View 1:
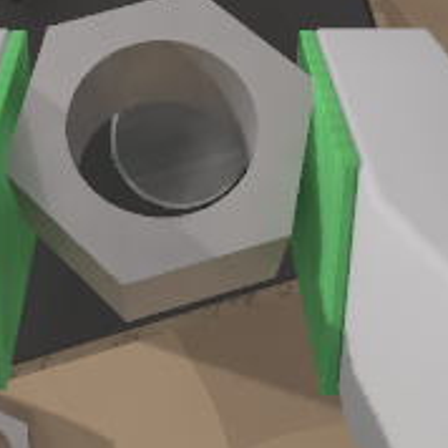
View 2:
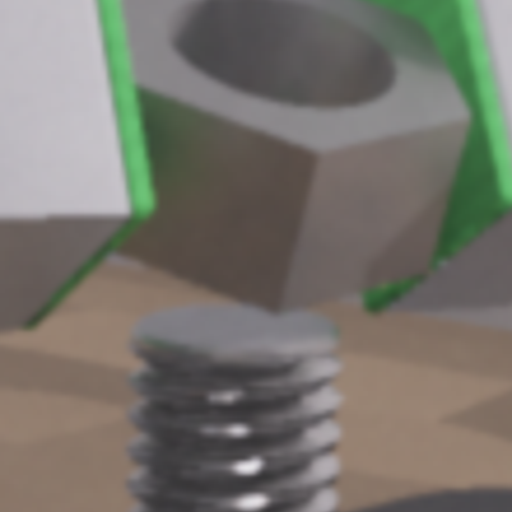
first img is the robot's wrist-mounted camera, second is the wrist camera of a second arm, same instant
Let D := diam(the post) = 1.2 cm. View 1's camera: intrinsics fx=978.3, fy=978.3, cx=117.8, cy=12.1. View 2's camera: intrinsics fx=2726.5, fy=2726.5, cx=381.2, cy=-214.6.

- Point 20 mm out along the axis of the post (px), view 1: (199, 132)
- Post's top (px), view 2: (235, 325)
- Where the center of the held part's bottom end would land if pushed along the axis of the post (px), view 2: (240, 310)
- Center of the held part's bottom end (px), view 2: (242, 208)
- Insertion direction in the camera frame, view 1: [0.00, 0.14, 0.99]

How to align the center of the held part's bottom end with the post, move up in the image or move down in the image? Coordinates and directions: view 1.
Up
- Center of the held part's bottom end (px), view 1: (161, 178)
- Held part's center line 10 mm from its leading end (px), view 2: (281, 52)
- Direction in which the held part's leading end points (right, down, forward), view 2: [-0.23, 0.91, 0.34]

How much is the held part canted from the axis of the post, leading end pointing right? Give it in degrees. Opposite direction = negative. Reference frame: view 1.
2

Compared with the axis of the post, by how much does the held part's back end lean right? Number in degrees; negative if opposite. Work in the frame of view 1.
-2
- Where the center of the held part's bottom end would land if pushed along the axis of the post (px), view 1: (159, 176)
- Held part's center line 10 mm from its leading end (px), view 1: (161, 125)
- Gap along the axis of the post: 5.8 mm
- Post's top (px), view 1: (180, 137)

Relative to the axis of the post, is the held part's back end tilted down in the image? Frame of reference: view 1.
No

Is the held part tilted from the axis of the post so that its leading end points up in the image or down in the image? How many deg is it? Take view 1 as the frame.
22° down

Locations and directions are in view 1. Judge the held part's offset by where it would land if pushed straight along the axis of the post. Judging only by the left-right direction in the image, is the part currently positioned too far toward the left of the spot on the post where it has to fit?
Yes

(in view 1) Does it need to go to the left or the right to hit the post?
right

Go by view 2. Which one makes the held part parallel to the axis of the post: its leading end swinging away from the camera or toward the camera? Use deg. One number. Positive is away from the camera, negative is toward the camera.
-19

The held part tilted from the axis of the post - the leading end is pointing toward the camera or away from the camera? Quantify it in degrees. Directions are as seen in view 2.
19° away

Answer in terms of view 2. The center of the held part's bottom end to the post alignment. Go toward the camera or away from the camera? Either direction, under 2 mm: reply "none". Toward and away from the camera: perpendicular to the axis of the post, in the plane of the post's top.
Toward

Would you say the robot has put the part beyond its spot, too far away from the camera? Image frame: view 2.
Yes
